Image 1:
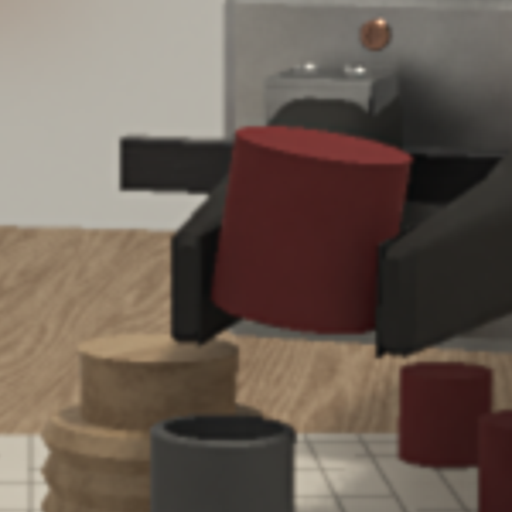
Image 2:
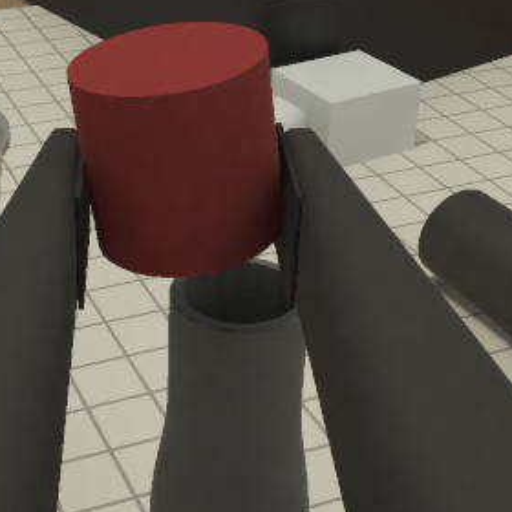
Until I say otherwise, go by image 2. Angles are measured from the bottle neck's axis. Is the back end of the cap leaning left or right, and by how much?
Left, 8.5°
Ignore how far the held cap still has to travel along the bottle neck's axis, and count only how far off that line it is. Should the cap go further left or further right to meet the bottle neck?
right
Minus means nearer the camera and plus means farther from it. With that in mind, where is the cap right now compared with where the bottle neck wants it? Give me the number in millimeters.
-8.2 mm
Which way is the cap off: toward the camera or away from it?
Toward the camera, 8.2 mm.
